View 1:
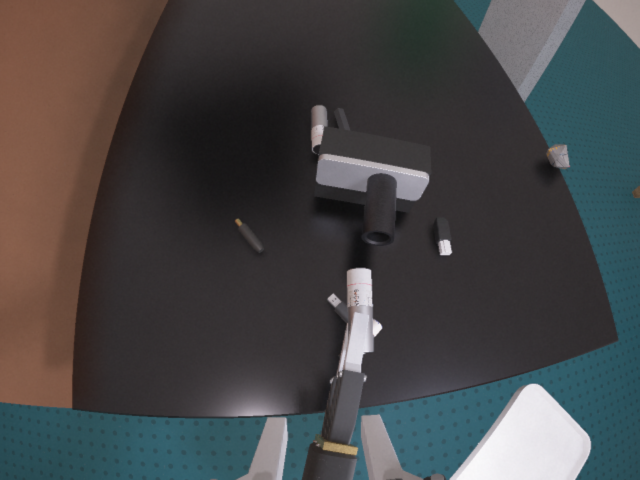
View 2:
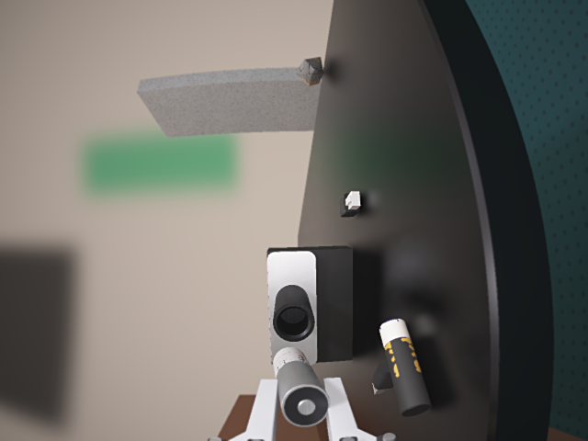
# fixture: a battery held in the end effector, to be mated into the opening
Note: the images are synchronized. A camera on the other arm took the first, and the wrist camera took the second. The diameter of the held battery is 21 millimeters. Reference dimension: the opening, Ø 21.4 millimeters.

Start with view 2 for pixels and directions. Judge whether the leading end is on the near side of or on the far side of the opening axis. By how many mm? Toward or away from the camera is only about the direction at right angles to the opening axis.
15 mm to the far side
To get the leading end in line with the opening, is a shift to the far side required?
no
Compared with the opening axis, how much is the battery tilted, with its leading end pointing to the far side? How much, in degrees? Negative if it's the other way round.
8.8
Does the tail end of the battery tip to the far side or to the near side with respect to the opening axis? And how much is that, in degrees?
8.8 degrees to the near side
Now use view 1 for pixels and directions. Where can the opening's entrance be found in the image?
(377, 238)
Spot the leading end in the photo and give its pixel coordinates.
(358, 271)
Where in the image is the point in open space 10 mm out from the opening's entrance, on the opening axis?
(377, 248)
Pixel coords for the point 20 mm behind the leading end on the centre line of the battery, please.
(359, 293)
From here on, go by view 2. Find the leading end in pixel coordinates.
(289, 362)
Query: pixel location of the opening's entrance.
(293, 322)
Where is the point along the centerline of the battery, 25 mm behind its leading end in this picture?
(294, 374)
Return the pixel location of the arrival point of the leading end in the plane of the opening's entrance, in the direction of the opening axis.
(289, 341)
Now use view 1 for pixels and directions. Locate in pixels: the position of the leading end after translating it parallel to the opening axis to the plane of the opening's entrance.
(362, 234)
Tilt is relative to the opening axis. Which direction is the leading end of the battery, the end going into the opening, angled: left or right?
left
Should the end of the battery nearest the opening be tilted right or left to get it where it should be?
right
